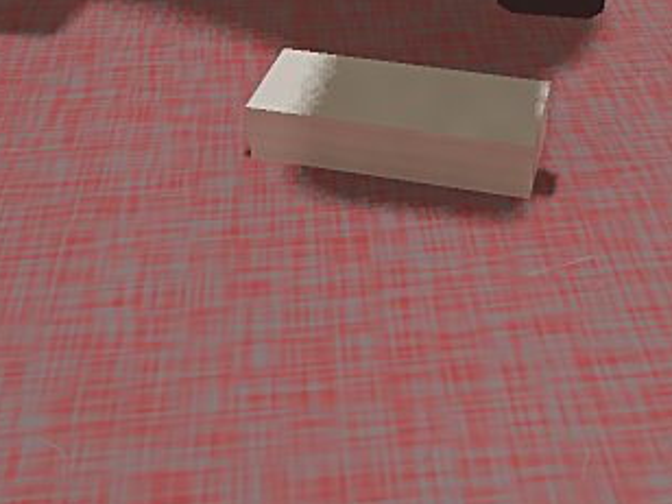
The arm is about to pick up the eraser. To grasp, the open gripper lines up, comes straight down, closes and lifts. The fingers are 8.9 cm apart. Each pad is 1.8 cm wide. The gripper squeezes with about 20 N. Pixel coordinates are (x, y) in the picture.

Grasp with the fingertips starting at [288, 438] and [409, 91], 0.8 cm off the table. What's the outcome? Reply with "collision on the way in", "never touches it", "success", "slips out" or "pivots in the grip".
collision on the way in
